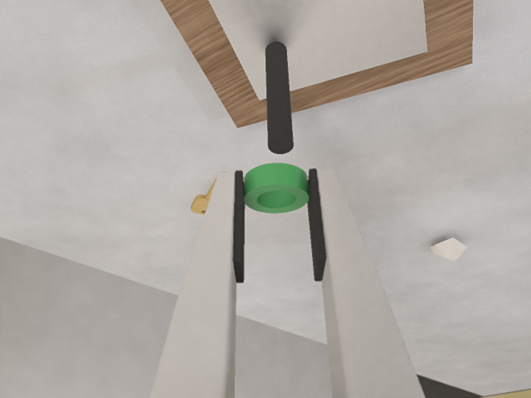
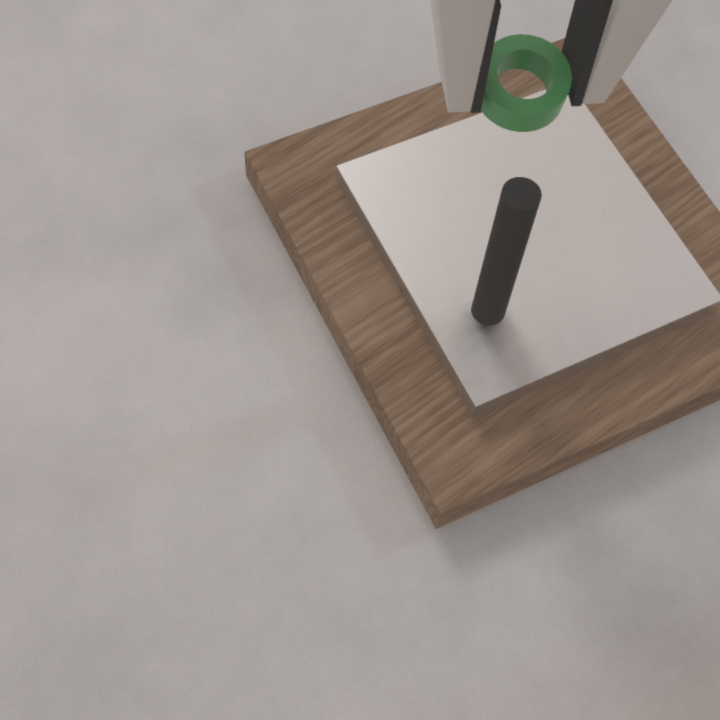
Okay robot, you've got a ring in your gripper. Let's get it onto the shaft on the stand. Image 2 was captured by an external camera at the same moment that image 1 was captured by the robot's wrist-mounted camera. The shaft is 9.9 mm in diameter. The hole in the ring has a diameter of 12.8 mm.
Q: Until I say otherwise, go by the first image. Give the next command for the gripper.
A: Swing the ring's back end 8° towards the camera, pivoting on its leading end. Move the ring 2 mm right and 11 mm away from the camera. Then slide it straight on.
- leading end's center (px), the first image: (275, 178)
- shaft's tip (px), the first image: (280, 145)
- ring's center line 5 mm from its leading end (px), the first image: (276, 192)
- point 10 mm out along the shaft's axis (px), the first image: (281, 166)
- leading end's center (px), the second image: (519, 92)
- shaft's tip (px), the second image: (521, 193)
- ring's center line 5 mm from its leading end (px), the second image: (523, 80)
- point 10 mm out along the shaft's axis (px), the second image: (528, 168)
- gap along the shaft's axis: 24 mm
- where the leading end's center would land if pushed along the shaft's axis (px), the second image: (502, 157)
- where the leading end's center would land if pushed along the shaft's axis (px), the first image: (273, 125)
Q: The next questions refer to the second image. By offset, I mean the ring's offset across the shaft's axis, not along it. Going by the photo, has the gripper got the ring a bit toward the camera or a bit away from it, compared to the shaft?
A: A bit away from the camera, 9 mm.
